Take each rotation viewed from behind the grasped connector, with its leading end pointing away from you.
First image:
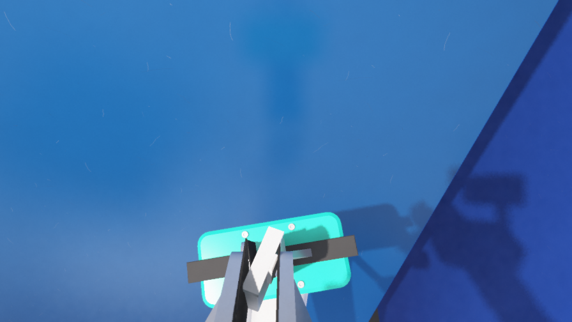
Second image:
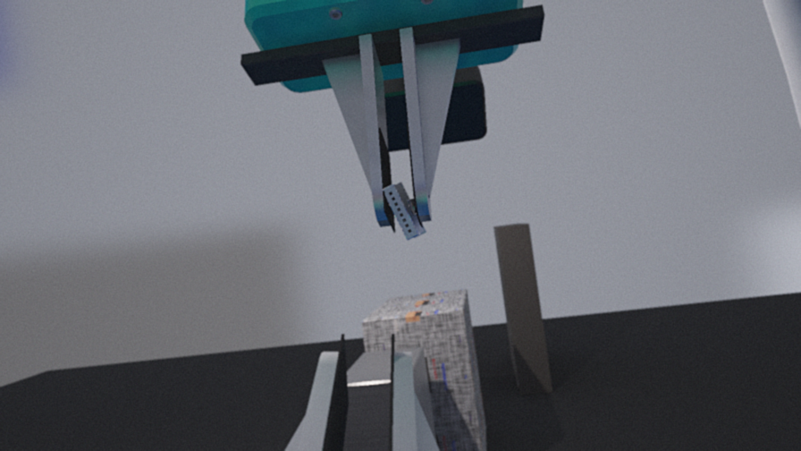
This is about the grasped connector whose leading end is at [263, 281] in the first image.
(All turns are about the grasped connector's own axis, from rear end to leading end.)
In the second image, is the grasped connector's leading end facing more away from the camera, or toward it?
Toward
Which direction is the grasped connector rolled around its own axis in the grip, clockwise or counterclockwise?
Clockwise
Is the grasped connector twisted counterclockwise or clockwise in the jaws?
Clockwise
